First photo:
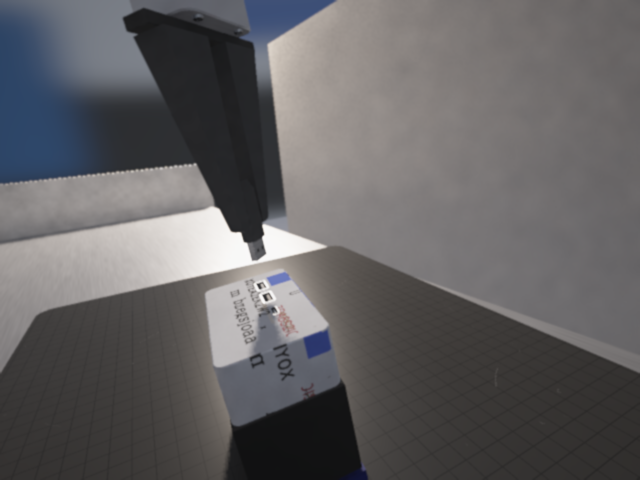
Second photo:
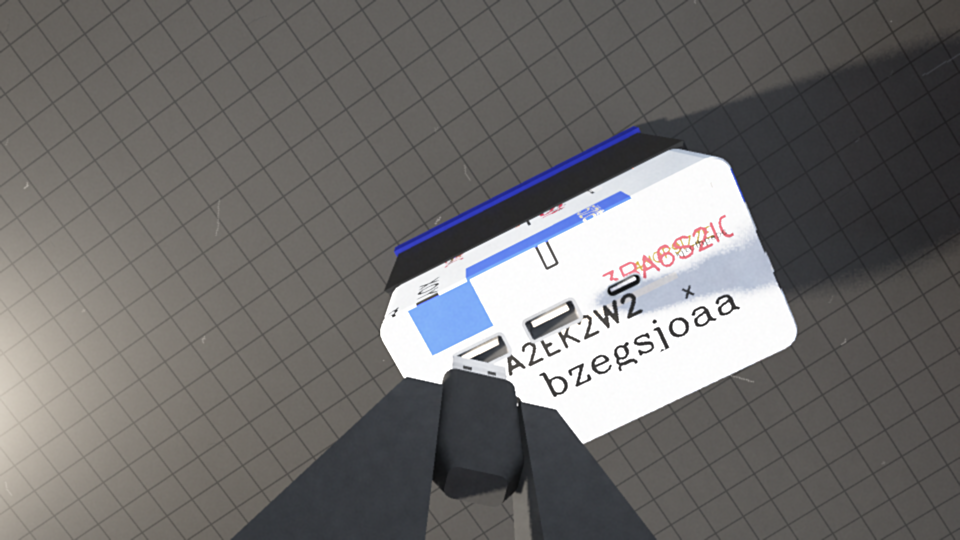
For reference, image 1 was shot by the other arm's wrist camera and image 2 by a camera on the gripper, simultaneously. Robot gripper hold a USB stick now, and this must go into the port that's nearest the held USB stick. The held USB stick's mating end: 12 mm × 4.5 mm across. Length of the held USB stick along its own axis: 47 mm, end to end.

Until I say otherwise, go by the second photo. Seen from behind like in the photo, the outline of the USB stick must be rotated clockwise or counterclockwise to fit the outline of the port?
counterclockwise

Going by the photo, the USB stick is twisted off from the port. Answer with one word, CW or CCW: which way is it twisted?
CW

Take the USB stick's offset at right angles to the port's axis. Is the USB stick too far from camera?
No

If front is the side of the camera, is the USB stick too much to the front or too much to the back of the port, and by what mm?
Too much to the front, 3 mm.

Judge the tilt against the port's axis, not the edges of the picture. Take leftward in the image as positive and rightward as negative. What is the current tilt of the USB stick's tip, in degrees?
-2°

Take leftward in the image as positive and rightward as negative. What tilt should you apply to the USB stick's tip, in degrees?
2°

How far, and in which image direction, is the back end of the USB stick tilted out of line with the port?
2° to the left

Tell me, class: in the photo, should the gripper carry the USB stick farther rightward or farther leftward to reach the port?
It should carry it farther rightward.
